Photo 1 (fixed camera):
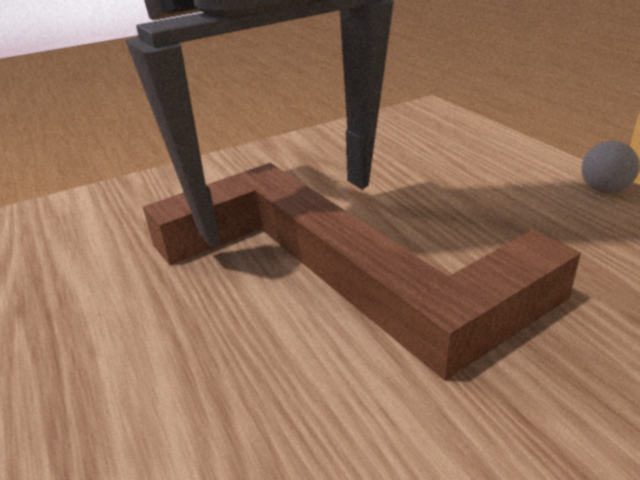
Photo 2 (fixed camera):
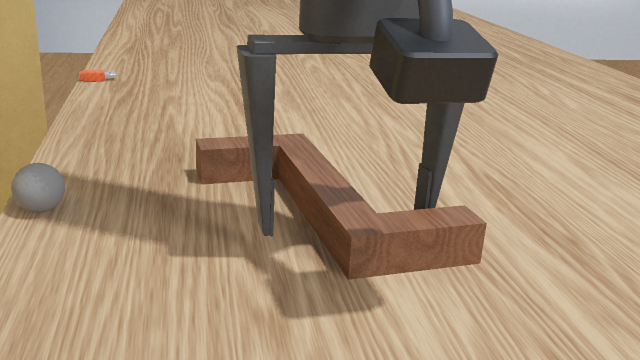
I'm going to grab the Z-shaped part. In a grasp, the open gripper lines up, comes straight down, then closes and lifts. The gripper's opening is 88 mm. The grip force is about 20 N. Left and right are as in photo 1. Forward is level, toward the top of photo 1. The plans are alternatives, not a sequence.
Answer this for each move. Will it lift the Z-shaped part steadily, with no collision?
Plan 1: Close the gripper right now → Yes.
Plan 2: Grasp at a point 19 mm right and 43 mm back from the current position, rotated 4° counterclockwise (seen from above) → Yes.
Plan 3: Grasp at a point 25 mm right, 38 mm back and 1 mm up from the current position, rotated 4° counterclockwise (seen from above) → Yes.
